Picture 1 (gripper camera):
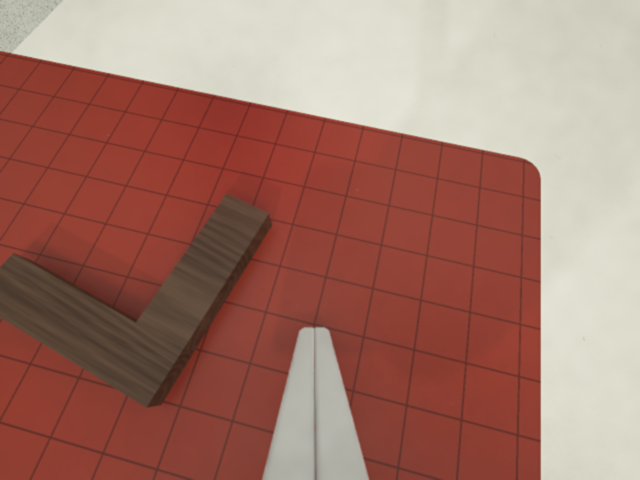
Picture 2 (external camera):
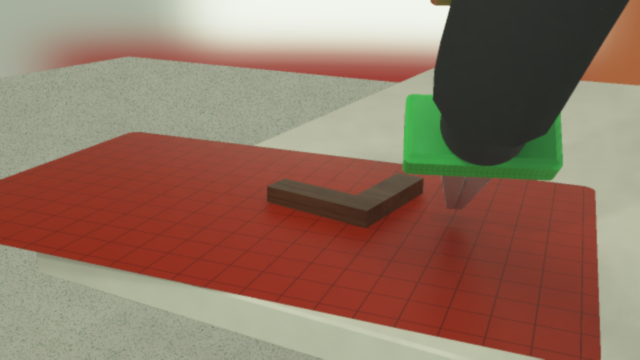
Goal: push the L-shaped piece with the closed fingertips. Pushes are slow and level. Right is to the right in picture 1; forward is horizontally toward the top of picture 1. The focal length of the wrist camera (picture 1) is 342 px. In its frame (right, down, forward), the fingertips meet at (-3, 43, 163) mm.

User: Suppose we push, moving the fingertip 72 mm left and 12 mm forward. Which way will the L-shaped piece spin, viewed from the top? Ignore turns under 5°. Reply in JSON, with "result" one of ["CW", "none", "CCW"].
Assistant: {"result": "none"}
